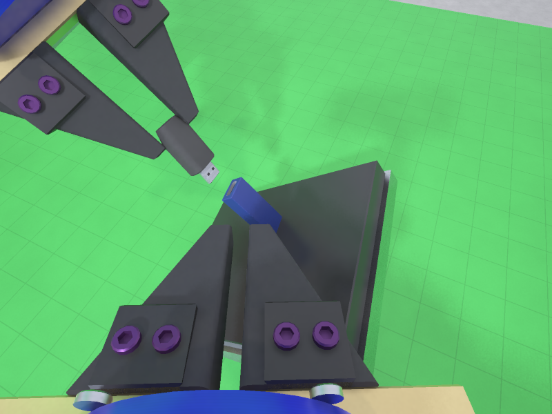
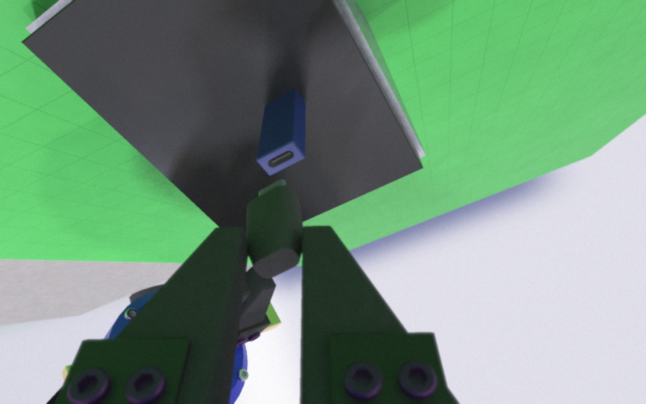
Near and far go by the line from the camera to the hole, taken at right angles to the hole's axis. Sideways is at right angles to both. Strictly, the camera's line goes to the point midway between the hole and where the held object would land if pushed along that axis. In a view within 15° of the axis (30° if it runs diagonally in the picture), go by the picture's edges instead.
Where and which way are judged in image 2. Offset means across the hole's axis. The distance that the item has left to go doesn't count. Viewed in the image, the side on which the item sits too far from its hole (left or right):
Left
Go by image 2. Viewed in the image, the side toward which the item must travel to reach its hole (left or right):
Right
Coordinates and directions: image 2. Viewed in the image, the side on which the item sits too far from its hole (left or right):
Left
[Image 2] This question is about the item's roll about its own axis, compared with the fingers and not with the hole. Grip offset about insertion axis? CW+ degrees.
-29°
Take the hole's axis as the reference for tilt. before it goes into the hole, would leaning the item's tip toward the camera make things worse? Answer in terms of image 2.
no
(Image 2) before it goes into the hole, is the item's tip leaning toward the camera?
no
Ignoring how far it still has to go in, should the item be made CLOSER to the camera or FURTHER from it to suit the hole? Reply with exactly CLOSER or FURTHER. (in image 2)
CLOSER
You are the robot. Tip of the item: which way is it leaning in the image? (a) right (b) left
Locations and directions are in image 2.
b
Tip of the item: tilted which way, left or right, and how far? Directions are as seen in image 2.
5° to the left
